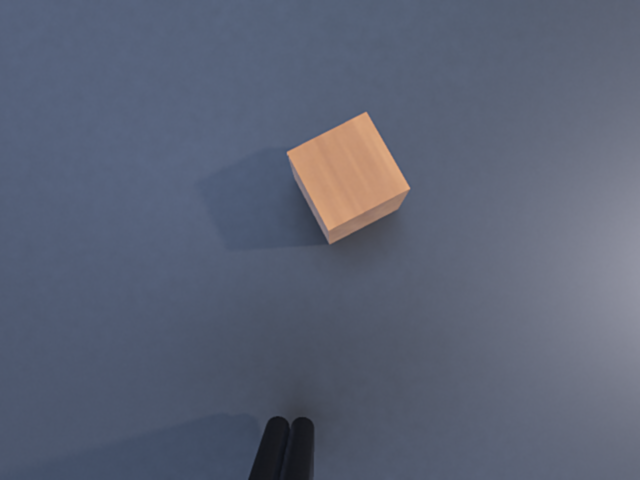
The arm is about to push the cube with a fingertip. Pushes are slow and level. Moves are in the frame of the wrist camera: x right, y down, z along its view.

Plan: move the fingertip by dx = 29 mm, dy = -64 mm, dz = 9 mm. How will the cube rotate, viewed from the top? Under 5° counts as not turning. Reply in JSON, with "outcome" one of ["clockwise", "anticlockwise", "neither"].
{"outcome": "anticlockwise"}

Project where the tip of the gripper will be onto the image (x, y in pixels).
(408, 179)

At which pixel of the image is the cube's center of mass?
(346, 182)
